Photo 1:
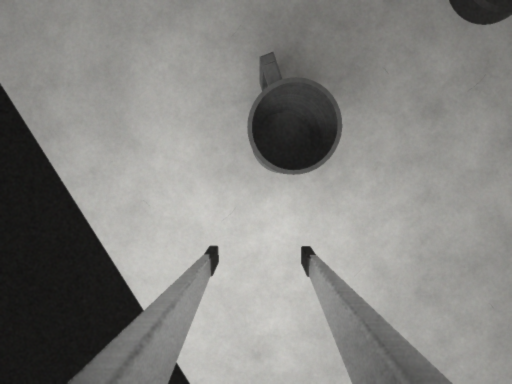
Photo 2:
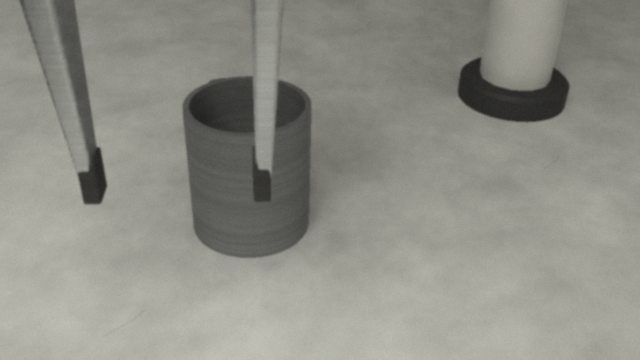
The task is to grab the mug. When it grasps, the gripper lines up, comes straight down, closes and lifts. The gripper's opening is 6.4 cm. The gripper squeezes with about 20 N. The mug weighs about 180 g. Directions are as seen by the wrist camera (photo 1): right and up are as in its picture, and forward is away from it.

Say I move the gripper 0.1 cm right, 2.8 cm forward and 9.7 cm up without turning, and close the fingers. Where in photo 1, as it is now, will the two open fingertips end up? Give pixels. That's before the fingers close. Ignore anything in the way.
(225, 140) and (294, 139)

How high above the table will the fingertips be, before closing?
5.1 cm

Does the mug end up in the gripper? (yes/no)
yes
